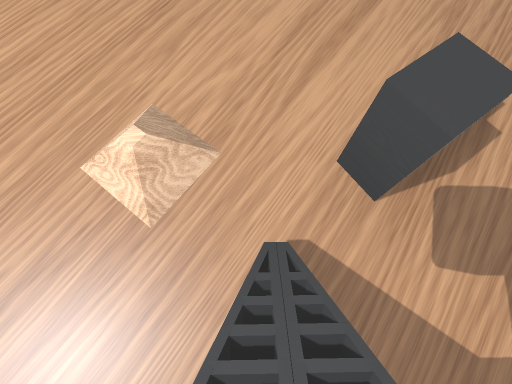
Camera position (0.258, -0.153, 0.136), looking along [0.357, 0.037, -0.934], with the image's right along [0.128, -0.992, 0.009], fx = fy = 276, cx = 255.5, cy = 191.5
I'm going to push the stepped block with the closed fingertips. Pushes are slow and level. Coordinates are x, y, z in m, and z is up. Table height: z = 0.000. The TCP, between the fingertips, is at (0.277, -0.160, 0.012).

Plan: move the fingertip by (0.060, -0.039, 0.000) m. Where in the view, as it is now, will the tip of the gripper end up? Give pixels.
(362, 146)

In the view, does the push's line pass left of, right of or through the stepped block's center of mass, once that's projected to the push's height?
Left of it

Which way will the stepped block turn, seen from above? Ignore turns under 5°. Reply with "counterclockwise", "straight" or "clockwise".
clockwise
